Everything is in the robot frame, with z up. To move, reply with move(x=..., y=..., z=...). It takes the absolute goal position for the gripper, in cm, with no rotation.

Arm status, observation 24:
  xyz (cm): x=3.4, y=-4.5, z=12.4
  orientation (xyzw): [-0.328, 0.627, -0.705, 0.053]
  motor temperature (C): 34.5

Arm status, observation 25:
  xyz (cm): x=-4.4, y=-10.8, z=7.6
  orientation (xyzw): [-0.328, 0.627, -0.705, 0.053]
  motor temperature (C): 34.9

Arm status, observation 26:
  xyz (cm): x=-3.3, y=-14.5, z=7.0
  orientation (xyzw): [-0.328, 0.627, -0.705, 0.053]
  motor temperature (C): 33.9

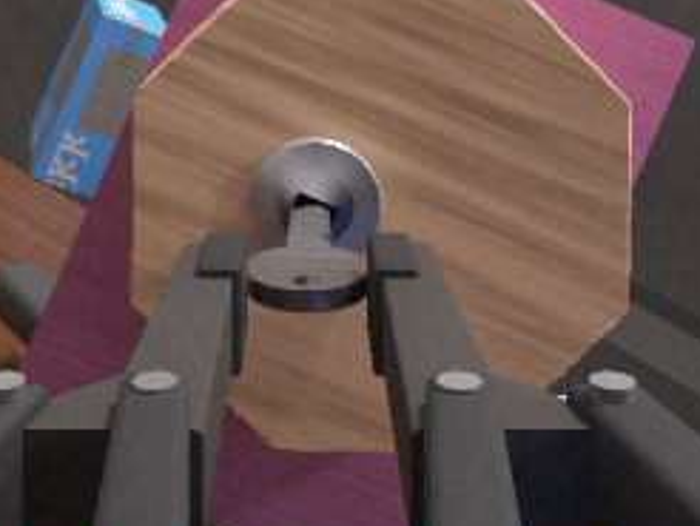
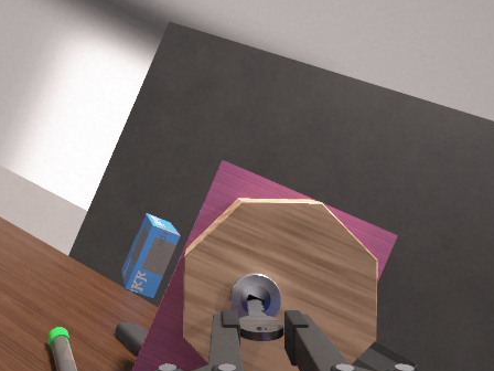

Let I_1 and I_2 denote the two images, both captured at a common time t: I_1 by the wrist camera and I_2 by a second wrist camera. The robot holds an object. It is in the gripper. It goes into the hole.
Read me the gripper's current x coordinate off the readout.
-3.3
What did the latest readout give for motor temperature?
33.9 C
